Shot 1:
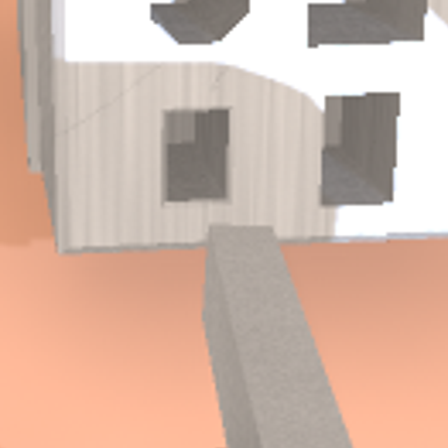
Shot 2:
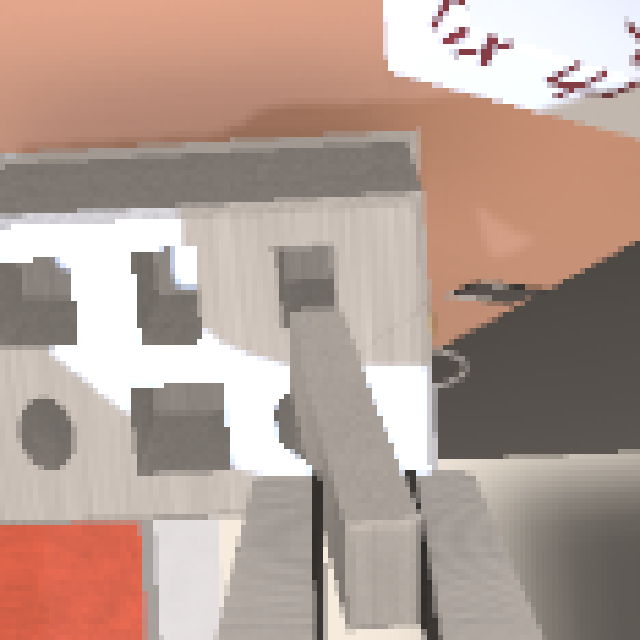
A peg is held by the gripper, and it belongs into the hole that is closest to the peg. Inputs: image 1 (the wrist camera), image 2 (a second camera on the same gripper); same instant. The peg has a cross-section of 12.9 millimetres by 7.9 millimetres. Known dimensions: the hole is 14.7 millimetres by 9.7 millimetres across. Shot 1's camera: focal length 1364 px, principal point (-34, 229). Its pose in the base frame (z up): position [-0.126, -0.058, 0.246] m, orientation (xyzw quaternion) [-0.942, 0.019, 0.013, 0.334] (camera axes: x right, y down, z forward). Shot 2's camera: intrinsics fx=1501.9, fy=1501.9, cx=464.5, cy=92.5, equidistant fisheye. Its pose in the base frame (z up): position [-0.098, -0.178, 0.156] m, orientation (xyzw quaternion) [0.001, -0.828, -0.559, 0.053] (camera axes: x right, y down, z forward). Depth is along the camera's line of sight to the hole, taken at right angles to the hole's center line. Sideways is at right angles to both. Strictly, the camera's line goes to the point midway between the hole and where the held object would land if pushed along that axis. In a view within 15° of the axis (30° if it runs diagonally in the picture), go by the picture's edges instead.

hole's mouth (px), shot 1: (197, 157)
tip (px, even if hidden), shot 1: (236, 270)
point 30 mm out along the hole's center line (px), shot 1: (234, 224)
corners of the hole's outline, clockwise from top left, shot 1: (166, 113), (229, 110), (227, 200), (165, 203)
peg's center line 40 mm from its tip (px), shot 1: (276, 420)
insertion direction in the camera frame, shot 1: [-0.01, -0.35, 0.94]
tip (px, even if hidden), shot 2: (315, 348)
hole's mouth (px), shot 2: (306, 288)
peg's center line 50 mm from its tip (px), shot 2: (353, 476)
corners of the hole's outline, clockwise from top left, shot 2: (276, 250), (330, 247), (336, 325), (282, 329)
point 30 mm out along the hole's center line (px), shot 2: (305, 340)
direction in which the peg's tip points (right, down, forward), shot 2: [-0.18, -0.15, 0.97]
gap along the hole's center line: 41.2 mm
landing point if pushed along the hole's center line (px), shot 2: (315, 276)
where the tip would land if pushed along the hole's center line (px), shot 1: (185, 171)

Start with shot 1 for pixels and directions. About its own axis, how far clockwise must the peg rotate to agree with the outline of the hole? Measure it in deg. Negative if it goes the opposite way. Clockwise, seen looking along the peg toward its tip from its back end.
-3

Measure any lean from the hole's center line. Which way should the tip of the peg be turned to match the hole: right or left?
Left

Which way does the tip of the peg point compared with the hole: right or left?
Right

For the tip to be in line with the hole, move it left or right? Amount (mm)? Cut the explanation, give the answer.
right, 2.6 mm

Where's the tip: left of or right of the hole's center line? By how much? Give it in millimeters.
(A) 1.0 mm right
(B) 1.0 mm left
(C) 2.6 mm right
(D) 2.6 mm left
D
